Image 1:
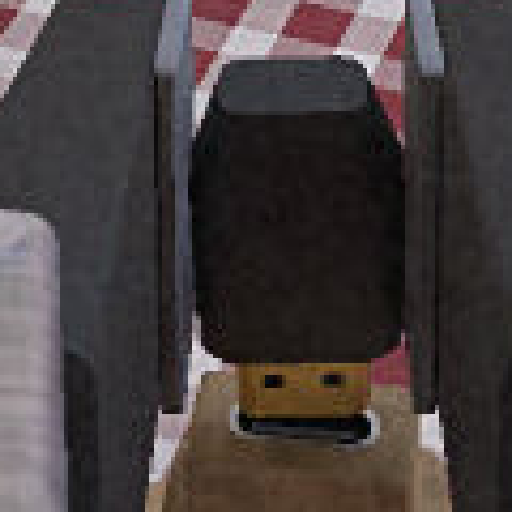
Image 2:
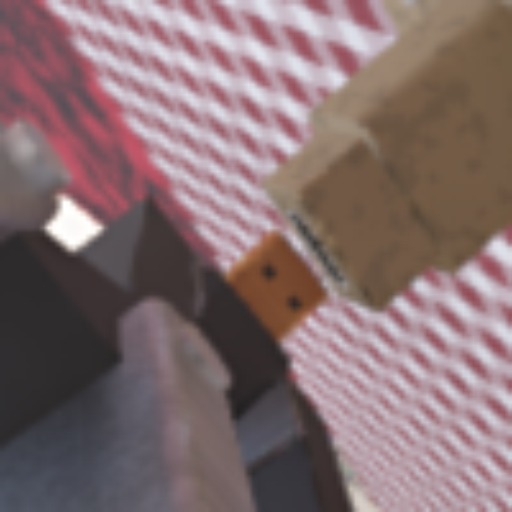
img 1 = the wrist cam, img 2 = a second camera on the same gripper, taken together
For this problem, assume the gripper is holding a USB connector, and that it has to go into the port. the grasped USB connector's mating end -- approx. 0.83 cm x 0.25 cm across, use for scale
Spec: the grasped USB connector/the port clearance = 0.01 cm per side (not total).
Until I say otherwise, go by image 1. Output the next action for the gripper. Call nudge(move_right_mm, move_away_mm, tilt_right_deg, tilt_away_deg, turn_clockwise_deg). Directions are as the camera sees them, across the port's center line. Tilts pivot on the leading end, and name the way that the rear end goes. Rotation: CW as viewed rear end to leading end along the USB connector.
nudge(0.0, 0.1, 2, 0, 7)
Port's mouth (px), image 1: (304, 423)
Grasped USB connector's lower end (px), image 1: (304, 404)
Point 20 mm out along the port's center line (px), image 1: (304, 180)
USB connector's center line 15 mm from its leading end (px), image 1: (297, 223)
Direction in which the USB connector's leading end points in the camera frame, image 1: [0.03, 0.80, 0.60]
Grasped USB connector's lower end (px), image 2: (303, 261)
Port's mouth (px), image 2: (317, 249)
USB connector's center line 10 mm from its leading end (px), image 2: (222, 336)
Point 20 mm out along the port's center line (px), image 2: (150, 394)
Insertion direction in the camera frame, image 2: [0.75, -0.64, 0.14]
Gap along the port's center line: 1.8 mm
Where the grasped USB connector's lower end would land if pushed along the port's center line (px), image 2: (318, 249)
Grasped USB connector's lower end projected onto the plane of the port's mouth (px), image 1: (304, 424)
